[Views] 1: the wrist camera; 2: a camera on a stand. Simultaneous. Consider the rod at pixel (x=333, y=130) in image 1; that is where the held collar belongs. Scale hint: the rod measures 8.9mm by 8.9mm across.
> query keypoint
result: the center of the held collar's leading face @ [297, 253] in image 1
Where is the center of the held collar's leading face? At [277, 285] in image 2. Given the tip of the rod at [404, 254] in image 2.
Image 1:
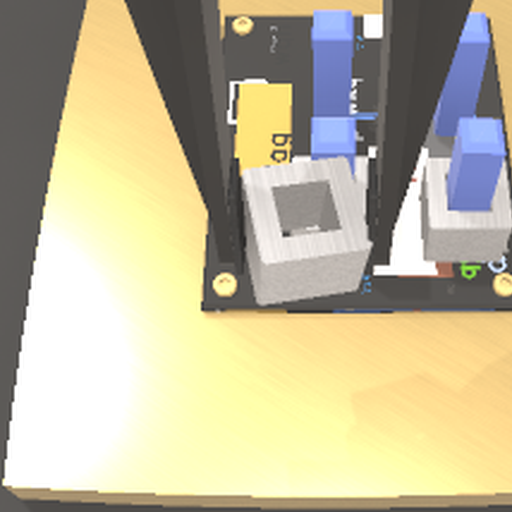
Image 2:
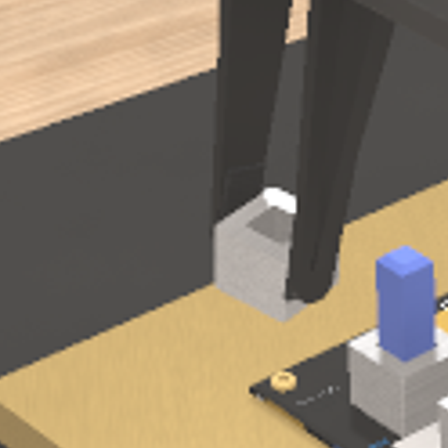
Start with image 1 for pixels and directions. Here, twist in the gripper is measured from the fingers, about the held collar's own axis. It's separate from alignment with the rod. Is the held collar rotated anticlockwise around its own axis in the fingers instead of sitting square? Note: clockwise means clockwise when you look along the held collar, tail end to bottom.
Yes
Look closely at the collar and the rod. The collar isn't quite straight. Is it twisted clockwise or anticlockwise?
anticlockwise
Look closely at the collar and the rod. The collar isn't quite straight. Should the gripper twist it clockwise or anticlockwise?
clockwise
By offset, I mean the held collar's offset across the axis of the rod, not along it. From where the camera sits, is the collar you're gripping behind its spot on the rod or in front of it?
In front
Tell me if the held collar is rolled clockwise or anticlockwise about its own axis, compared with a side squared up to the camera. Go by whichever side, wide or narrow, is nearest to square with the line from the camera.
Anticlockwise
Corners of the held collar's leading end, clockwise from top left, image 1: [238, 216], [335, 203], [359, 290], [257, 306]
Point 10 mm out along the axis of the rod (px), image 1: [333, 99]
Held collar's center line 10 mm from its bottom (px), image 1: [302, 225]
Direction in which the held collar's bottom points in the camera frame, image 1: [-0.11, 0.49, 0.86]
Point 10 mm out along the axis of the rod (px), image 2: [403, 214]
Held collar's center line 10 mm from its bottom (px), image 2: [278, 247]
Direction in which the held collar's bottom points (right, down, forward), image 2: [-0.10, 0.75, 0.65]
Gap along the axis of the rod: 0.14 cm
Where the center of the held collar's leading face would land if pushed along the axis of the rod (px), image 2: [277, 290]
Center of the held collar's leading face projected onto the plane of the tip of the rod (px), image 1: [298, 256]
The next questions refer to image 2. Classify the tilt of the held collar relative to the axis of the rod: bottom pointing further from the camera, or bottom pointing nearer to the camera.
Further
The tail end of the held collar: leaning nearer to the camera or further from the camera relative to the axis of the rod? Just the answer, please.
Nearer
